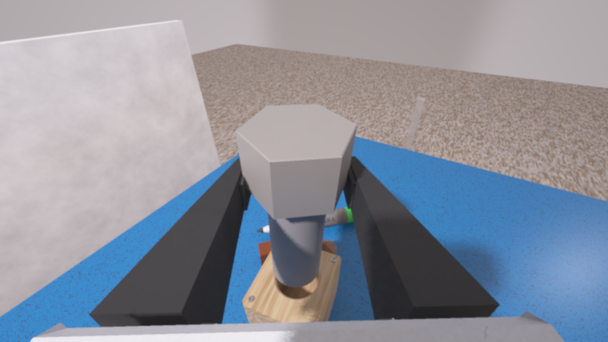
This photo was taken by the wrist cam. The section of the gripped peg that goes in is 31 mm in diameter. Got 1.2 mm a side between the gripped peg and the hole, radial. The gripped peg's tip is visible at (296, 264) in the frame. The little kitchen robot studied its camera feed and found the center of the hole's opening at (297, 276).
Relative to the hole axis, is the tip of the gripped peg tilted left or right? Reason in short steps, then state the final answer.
Tip at (296, 264)
50 mm back along its center line: (296, 214)
If it were straight, that would be at (293, 211)
The difference has a component of 3.4 px right
At about 1.85 px/mm, that's 3.4 / 1.85 = 1.8 mm
Its rear end leans asin(1.8 / 50) = 2° that way, so its tip points left
Answer: Left

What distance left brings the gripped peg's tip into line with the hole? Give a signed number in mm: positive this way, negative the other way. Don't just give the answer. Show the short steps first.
Tip at (296, 264), hole at (297, 276)
Gap along the axis ≈ 32.9 mm
Pushed straight in, it lands at (297, 289)
Its miss has a component of 0.8 px left
Scale that way ≈ 1.31 px/mm
Offset = 0.8 / 1.31 = 0.6 mm
Answer: -0.6

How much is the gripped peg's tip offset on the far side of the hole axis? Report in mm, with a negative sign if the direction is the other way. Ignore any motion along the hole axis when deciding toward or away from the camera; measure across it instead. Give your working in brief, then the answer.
Tip at (296, 264), hole at (297, 276)
Gap along the axis ≈ 32.9 mm
Pushed straight in, it lands at (297, 289)
Its miss has a component of 13.1 px closer to the camera
Scale that way ≈ 1.26 px/mm
Offset = 13.1 / 1.26 = 10.4 mm
Answer: -10.4

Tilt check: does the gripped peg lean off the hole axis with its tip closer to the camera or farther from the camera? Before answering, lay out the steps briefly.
If it were straight, the gripped peg would be seen about 32° from end-on
It's seen about 30° from end-on
Its rear end leans 32 - 30 = 2° closer to the camera, so its tip points farther from the camera
Answer: Farther

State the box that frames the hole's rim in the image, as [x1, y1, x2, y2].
[276, 257, 319, 297]

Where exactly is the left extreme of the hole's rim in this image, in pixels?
(276, 277)

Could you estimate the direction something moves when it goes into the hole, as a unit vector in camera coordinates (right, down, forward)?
[0.01, 0.80, 0.60]

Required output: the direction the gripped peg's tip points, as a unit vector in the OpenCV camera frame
[-0.03, 0.77, 0.63]
